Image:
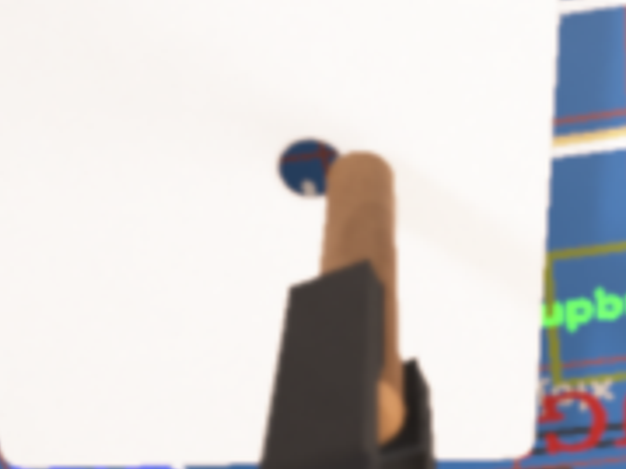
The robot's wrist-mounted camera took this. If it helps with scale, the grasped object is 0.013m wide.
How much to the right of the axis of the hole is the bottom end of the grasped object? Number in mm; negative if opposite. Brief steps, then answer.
Tip at [361, 175], hole at [311, 172]
Gap along the axis ≈ 3.7 mm
Pushed straight in, it lands at [362, 166]
Its miss has a component of 50.2 px right
Scale that way ≈ 5.08 px/mm
Offset = 50.2 / 5.08 = 9.9 mm
Final answer: 9.9
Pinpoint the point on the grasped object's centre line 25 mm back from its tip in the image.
[359, 248]
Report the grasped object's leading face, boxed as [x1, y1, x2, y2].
[336, 153, 386, 197]
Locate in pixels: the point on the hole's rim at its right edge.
[345, 175]
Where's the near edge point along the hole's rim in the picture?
[313, 141]
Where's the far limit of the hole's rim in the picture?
[308, 202]
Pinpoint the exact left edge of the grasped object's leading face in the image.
[336, 173]
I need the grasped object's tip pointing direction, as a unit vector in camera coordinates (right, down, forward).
[0.01, -0.44, 0.90]
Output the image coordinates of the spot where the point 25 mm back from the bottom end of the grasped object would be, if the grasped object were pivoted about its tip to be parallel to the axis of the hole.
[358, 247]
